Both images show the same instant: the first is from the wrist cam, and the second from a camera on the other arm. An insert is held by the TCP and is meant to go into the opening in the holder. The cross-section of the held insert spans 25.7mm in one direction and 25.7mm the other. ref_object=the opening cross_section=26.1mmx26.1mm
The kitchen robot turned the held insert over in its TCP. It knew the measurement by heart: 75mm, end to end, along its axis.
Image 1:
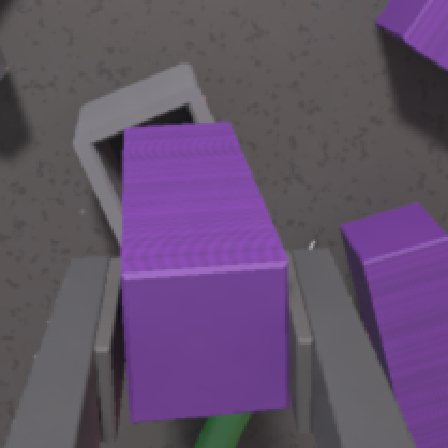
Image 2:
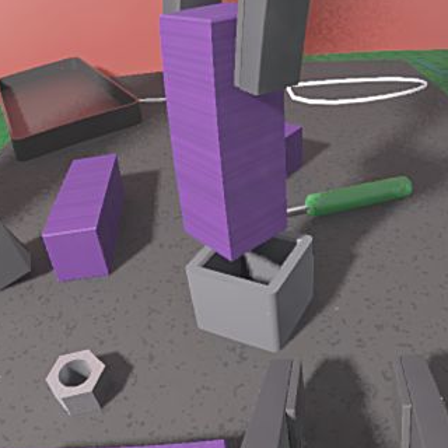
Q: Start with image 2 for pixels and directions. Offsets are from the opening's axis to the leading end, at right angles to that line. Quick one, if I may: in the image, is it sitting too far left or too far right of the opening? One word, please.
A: left
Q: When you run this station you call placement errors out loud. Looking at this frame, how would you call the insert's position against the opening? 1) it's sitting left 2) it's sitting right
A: 1
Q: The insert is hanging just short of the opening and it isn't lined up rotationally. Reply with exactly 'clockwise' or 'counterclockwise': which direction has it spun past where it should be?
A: clockwise
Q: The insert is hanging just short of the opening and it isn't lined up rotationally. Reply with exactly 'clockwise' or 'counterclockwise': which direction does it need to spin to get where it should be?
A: counterclockwise
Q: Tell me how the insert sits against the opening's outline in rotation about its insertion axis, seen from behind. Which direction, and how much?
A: Clockwise, 20 degrees
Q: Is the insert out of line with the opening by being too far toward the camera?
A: No
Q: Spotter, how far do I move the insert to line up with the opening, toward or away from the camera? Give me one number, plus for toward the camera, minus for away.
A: +2.1 mm
